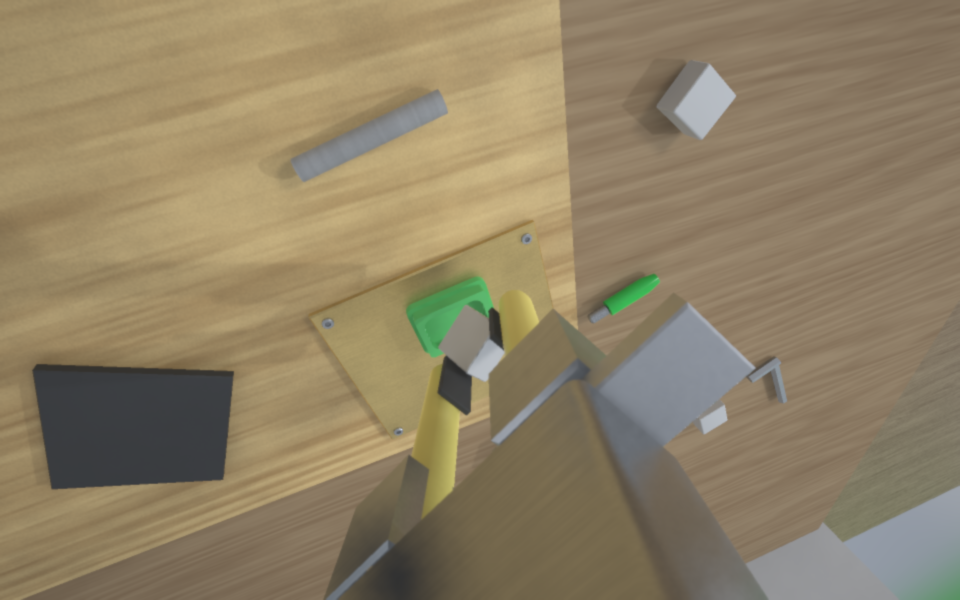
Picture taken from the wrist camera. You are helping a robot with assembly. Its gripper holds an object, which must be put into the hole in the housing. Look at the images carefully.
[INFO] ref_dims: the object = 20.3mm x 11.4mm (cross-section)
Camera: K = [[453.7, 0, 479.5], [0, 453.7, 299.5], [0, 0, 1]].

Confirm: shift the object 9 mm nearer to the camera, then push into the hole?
Not yet. That move goes the wrong way. Tilt the object's back end 17° to the left and 4° further from the camera, pivoting on its leading end. Roll it 30° clockwise, as seen from its back end. Move the object 9 mm further from the camera. Then guide it straight in.
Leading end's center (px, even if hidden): (460, 331)
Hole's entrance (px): (457, 325)
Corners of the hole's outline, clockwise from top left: (421, 322), (480, 297), (491, 327), (435, 352)
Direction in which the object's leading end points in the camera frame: [-0.55, -0.34, 0.77]
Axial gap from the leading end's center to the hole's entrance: 14 mm
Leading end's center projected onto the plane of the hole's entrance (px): (451, 311)
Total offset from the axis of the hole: 9 mm
